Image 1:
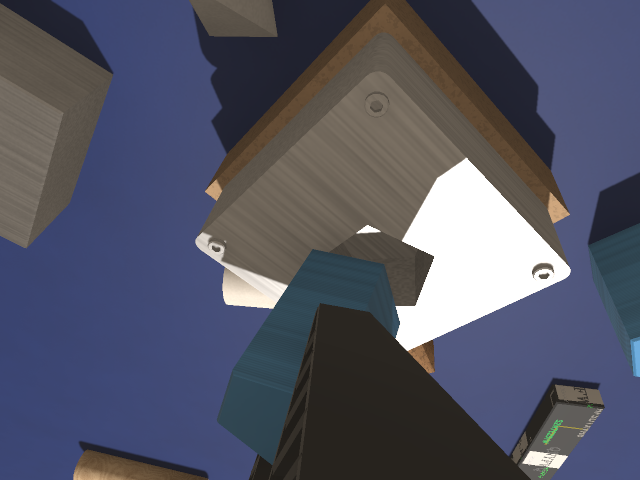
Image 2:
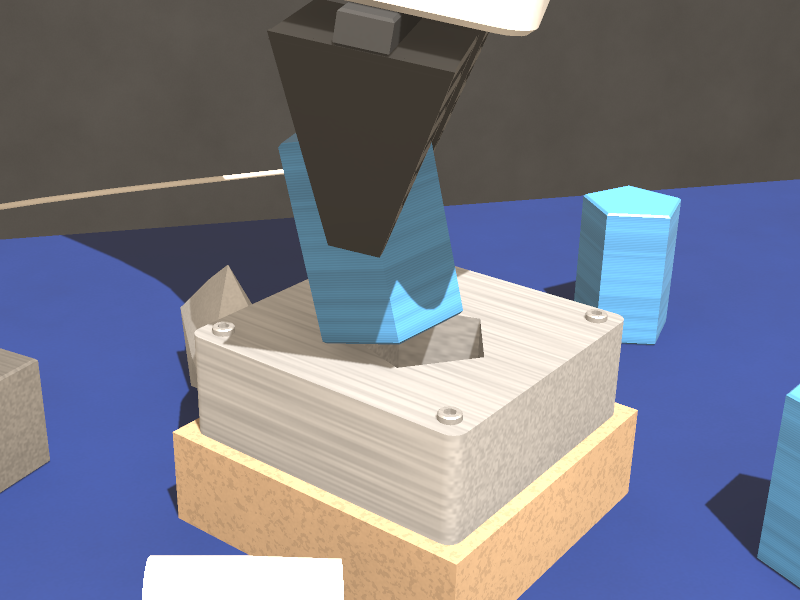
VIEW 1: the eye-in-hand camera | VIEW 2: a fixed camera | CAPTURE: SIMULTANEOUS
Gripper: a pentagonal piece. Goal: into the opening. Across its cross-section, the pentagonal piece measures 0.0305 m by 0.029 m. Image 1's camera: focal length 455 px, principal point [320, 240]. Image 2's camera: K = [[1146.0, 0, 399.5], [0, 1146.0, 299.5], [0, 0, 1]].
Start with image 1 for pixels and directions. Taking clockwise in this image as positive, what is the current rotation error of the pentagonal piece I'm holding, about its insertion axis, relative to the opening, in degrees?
-26°

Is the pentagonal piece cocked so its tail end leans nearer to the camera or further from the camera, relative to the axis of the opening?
Nearer

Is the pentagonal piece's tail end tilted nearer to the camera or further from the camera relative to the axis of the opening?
Nearer

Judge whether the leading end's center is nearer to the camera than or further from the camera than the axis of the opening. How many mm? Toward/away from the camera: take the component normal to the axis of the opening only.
3.9 mm further

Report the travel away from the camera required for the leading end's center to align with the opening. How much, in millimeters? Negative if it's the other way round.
-3.9

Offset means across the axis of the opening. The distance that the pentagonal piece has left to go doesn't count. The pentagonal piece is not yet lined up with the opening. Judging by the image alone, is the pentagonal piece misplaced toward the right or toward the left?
Toward the left

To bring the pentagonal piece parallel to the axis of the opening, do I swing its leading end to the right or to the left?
Left
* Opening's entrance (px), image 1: [375, 273]
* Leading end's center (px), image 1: [346, 294]
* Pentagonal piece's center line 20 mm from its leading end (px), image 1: [321, 346]
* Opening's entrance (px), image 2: [421, 335]
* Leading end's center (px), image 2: [391, 321]
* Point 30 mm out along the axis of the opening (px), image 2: [425, 207]
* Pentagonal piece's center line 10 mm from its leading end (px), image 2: [382, 278]
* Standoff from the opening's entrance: 5.4 mm
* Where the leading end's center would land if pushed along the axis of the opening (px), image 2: [390, 344]
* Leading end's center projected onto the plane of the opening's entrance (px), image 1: [348, 280]
